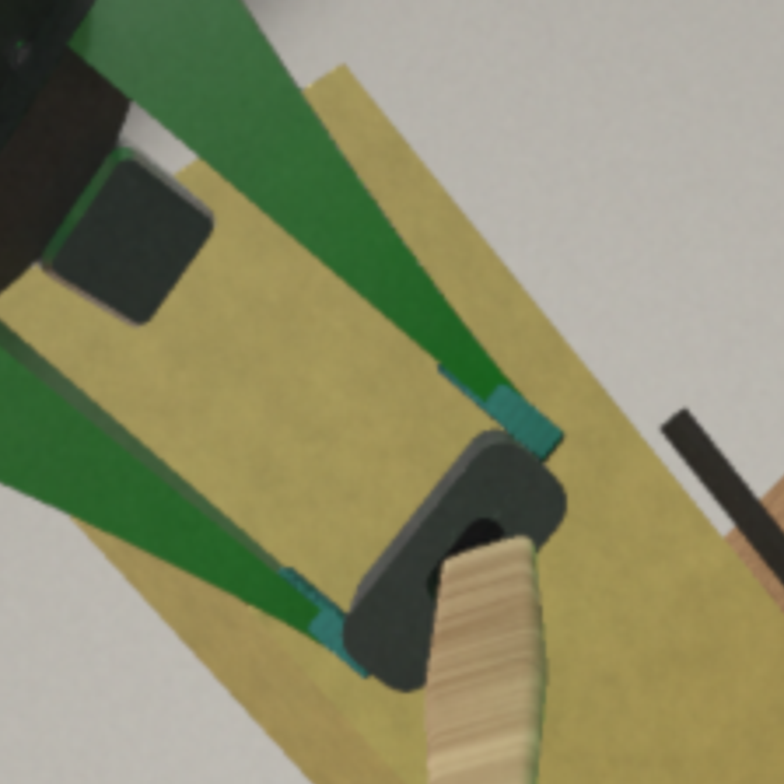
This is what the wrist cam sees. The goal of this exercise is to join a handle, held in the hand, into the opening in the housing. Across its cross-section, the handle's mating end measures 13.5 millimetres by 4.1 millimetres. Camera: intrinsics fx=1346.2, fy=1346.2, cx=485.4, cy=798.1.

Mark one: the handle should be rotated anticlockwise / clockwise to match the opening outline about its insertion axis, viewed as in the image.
anticlockwise

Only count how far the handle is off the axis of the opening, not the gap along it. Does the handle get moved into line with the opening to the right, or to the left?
left

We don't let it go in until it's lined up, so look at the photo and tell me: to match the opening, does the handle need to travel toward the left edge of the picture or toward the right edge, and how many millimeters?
Toward the left edge, 2.9 mm

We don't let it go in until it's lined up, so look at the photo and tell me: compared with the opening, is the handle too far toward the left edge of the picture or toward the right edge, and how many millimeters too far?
Toward the right edge, 2.9 mm

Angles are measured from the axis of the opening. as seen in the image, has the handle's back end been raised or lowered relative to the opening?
it's been lowered.

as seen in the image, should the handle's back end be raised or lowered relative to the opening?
it should be raised.

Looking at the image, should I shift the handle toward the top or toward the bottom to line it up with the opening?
Shift it toward the bottom of the image.

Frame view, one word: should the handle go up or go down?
down

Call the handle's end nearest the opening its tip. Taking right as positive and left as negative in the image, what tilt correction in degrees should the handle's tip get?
-2.1°

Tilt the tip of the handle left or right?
Left

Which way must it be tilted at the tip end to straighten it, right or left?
left
